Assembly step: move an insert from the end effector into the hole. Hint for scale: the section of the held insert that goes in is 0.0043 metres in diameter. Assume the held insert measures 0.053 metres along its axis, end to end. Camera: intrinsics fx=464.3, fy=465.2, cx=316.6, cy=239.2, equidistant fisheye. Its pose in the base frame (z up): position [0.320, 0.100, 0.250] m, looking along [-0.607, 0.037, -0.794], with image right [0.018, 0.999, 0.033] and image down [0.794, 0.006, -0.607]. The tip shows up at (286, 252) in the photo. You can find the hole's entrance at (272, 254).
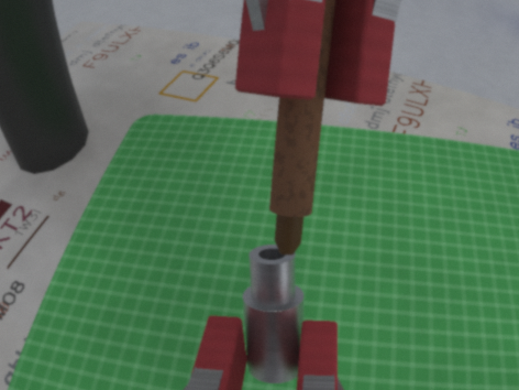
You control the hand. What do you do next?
Tilt the insert's tail end 5° left and 4° toward the camera, pivoting on its tip. Shift the insert 2.4 mm left and 3.4 mm away from the camera. Then push it straight in.

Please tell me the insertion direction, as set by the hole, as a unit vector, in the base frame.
[0.49, 0.00, -0.87]

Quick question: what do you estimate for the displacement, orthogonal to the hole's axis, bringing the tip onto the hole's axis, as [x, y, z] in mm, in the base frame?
[-2.9, -2.6, -1.6]

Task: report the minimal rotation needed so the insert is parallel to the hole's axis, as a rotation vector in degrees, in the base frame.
[4, 4, 2]

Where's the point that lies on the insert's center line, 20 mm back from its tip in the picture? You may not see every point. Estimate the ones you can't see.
(298, 128)

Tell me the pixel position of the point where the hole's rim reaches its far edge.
(272, 248)

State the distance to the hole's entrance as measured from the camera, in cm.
7.9 cm

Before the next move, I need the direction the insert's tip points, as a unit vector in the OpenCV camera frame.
[-0.11, 0.94, 0.33]

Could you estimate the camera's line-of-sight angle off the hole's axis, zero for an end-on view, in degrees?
65°

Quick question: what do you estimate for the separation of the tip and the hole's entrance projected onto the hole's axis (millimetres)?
1.8 mm

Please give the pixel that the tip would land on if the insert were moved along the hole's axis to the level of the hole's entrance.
(286, 262)

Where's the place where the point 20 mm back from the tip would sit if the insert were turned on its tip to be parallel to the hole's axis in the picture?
(286, 128)
